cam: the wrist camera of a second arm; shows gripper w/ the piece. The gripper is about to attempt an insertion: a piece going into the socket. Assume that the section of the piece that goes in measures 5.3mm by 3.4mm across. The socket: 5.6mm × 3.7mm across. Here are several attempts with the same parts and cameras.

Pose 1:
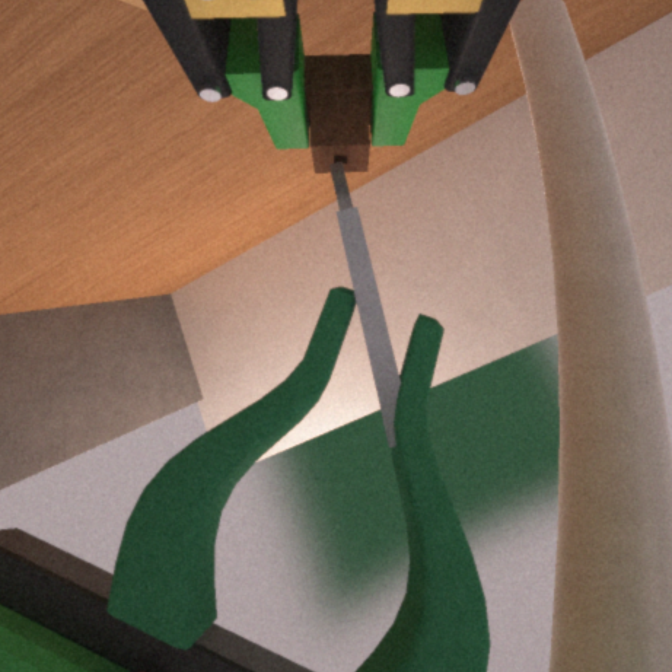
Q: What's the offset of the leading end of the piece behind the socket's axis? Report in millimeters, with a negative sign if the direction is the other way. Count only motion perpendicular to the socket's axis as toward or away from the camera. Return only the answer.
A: -0.5
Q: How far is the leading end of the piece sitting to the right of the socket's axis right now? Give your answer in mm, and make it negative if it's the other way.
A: -1.3
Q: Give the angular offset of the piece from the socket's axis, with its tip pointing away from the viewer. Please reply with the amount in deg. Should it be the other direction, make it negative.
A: -1
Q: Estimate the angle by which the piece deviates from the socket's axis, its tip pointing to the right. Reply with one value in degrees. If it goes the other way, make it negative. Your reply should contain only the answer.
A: -11
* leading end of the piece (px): (336,166)
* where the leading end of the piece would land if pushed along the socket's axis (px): (336,159)

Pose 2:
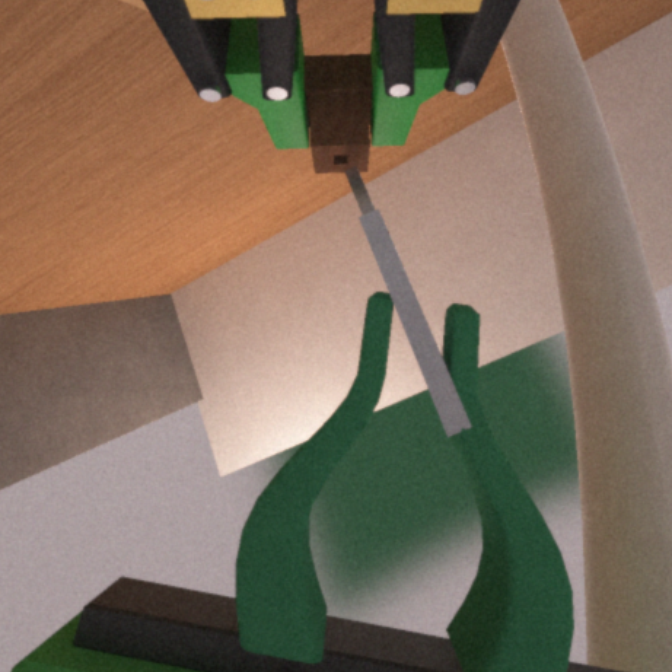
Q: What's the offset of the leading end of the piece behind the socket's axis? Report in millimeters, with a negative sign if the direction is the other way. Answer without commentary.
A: 1.6
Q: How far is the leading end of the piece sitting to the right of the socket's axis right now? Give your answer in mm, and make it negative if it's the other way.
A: 2.8
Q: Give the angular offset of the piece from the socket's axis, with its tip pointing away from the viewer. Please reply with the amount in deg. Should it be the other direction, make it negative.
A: -1
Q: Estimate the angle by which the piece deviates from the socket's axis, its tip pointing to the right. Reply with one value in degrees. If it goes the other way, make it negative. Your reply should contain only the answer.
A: -19
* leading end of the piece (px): (351,171)
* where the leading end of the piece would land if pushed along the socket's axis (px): (351,162)
